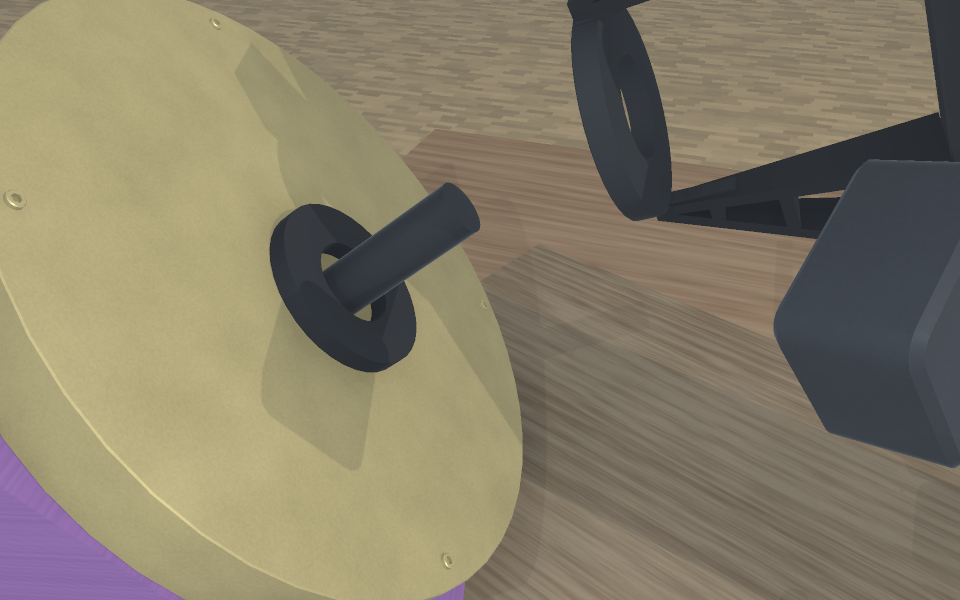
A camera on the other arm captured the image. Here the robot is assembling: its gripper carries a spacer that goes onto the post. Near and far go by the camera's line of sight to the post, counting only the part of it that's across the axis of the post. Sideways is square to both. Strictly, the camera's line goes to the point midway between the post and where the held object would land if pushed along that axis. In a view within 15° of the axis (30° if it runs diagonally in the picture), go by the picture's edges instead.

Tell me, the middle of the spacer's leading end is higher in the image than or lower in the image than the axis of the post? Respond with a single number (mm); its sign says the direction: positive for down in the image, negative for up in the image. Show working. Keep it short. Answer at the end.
Leading end at (613, 113), post at (461, 207)
Gap along the axis ≈ 53.2 mm
Pushed straight on, it lands at (461, 218)
Its miss has a component of 9.2 px down in the image
Scale that way ≈ 3.41 px/mm
Offset = 9.2 / 3.41 = 2.7 mm
Answer: 2.7
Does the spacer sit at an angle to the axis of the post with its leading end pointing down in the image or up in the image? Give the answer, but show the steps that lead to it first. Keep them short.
Leading end at (613, 113)
10 mm back along its center line: (650, 103)
If it were straight, that would be at (645, 91)
The difference has a component of 12.1 px down in the image
At about 3.85 px/mm, that's 12.1 / 3.85 = 3.1 mm
Its tail end leans asin(3.1 / 10) = 18° that way, so its leading end points up in the image
Answer: up
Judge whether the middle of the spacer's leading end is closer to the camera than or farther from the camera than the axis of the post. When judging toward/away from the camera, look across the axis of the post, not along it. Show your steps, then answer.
Leading end at (613, 113), post at (461, 207)
Gap along the axis ≈ 53.2 mm
Pushed straight on, it lands at (461, 218)
Its miss has a component of 6.6 px closer to the camera
Scale that way ≈ 1.3 px/mm
Offset = 6.6 / 1.3 = 5.1 mm
Answer: closer
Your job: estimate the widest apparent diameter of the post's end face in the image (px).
58
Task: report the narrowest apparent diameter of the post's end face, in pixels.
22
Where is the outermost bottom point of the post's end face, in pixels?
(478, 230)
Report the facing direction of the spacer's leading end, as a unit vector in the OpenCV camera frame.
[-0.88, 0.17, 0.45]
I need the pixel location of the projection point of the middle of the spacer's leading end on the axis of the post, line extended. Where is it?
(611, 103)
